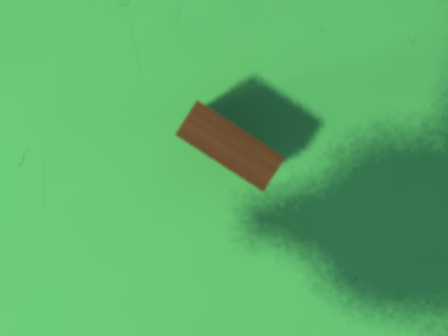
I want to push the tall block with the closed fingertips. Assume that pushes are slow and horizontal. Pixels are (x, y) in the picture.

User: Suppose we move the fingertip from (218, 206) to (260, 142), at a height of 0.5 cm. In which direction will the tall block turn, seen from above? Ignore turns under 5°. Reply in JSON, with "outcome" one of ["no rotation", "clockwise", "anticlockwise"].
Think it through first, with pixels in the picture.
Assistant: In the picture, it goes mostly up.
The center of mass is at (228, 144).
The push's line passes right of the center of mass.
Pushing up, right of the center of mass, turns it counterclockwise.
Answer: {"outcome": "anticlockwise"}
